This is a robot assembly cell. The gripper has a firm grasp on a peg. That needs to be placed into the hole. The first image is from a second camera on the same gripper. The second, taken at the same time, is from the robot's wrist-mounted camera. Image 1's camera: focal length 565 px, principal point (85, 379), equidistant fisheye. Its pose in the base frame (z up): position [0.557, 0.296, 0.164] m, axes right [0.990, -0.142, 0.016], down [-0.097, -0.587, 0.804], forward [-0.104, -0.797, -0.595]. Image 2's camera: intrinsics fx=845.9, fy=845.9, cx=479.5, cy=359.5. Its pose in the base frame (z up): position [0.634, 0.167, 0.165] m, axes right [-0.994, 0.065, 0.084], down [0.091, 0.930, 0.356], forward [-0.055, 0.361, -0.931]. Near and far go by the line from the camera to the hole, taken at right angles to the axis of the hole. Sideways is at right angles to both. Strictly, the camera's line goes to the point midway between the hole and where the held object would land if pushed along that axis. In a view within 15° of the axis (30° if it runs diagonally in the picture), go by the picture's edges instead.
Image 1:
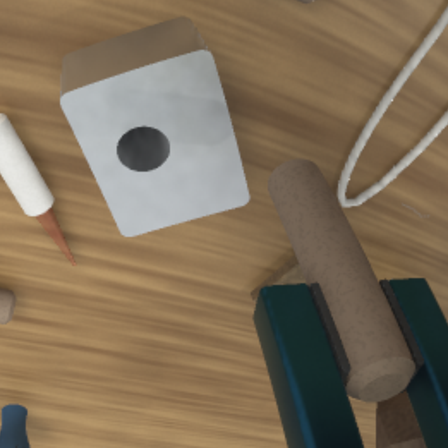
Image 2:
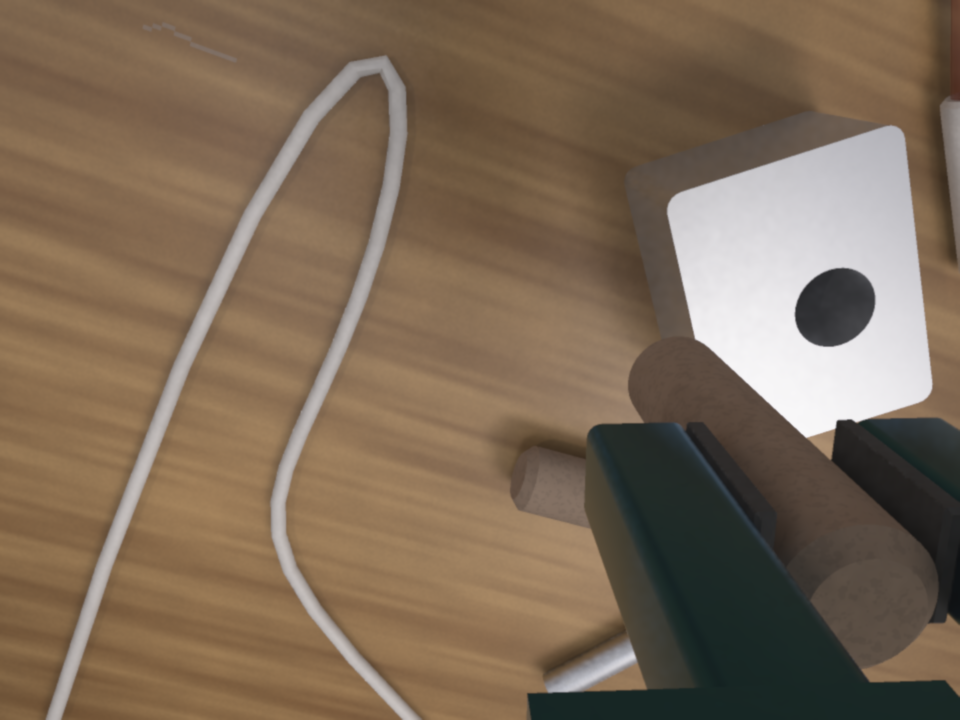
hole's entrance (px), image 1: (143, 149)
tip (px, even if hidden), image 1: (292, 176)
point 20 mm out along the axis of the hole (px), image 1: (151, 190)
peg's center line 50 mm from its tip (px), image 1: (365, 339)
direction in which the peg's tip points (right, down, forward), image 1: [-0.06, -0.84, 0.54]
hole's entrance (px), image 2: (835, 308)
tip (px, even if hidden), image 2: (671, 377)
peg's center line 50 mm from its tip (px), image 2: (809, 545)
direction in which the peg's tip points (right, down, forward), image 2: [-0.04, -0.29, 0.95]
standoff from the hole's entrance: 21 mm
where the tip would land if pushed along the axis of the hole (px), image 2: (636, 333)
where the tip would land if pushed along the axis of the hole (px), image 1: (270, 136)
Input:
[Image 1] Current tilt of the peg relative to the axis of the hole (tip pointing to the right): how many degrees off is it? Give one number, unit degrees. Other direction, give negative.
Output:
-1
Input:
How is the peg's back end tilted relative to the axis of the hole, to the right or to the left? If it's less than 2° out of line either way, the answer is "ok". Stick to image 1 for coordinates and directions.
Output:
ok
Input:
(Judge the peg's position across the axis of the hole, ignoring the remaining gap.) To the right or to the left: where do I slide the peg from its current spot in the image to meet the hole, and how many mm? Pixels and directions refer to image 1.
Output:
To the left, 34 mm
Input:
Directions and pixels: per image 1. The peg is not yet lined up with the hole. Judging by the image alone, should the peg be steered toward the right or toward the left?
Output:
Toward the left
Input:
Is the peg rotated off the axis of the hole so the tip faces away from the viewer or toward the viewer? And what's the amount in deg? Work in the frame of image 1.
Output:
toward, 4°
